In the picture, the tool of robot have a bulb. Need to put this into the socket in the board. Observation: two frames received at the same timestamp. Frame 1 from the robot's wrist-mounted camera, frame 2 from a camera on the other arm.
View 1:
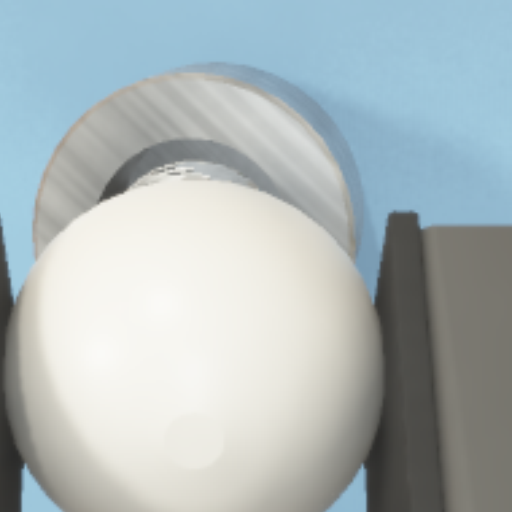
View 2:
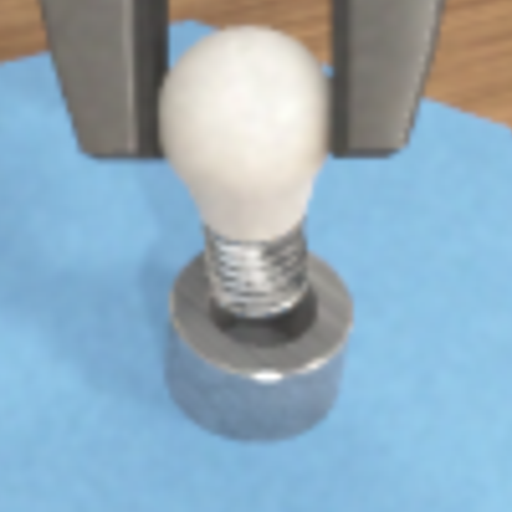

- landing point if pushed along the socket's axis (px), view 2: (255, 303)

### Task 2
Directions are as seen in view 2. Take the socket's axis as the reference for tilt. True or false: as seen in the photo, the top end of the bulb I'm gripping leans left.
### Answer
True
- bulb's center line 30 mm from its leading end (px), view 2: (243, 78)
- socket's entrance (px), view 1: (190, 239)
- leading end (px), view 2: (258, 284)
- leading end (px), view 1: (194, 246)
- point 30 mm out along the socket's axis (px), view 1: (104, 330)
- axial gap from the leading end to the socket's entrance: 3.5 mm
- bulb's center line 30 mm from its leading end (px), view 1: (194, 407)
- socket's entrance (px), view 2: (261, 303)

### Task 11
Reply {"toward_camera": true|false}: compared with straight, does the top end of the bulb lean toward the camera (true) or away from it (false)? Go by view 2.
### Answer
{"toward_camera": false}

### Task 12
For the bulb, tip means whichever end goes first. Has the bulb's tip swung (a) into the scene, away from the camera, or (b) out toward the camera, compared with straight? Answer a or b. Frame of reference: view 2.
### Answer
b
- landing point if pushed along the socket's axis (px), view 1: (201, 238)

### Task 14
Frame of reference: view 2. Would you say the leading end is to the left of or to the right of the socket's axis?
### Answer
left

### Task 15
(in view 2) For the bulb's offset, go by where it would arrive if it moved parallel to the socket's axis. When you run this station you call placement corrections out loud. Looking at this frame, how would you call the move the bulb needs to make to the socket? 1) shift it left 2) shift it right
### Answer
2
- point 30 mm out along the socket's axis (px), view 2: (286, 122)
